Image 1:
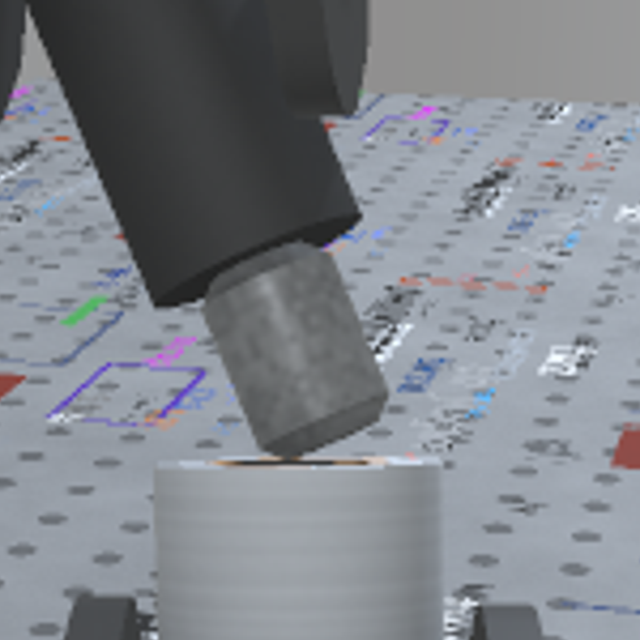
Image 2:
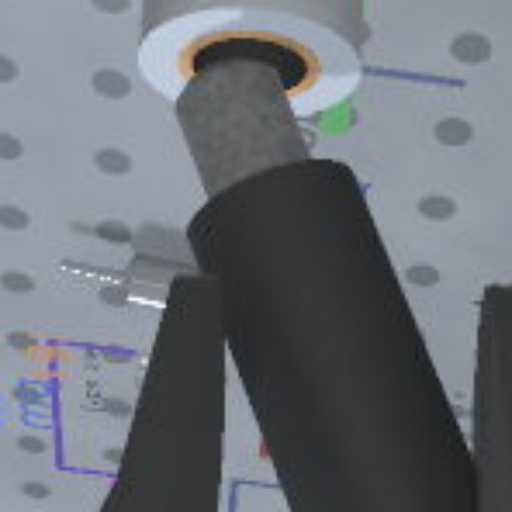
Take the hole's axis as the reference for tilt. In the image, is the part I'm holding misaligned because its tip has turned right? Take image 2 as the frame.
No
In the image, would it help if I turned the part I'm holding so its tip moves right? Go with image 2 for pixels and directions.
Yes
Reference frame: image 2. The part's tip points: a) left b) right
a
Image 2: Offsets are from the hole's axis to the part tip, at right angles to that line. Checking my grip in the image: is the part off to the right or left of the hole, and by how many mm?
Left, 2.6 mm
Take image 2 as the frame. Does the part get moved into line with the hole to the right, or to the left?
right
